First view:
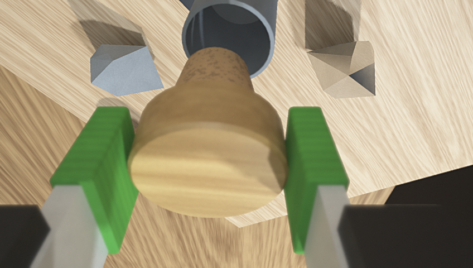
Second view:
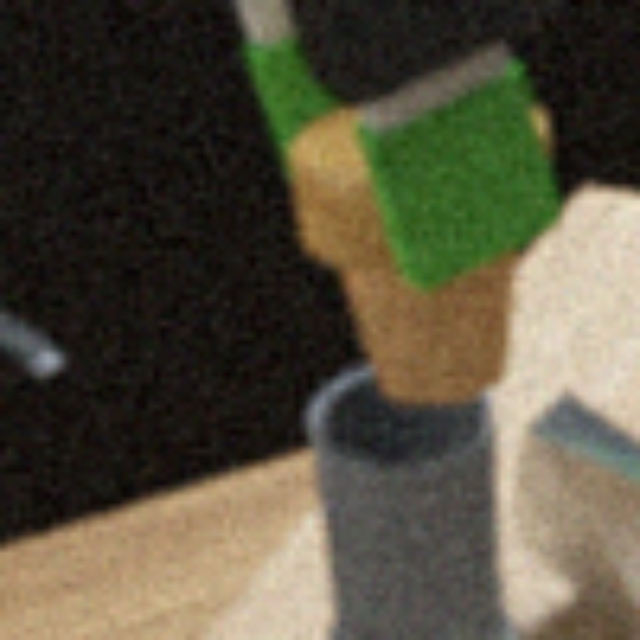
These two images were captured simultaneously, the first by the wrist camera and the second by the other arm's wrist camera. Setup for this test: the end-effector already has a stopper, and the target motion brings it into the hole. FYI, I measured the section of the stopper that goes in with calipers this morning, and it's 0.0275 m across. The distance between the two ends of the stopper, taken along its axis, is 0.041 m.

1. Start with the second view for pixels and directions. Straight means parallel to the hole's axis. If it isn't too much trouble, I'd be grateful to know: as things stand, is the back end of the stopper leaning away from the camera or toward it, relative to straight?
Away
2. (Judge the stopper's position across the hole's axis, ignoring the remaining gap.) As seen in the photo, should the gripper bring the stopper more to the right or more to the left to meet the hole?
It should bring it more to the left.
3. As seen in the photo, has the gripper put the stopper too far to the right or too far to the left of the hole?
It has put it too far to the right.
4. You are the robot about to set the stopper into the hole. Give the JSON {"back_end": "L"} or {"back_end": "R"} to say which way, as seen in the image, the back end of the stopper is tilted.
{"back_end": "L"}
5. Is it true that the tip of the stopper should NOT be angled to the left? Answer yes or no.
no
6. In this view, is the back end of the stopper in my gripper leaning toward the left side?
Yes
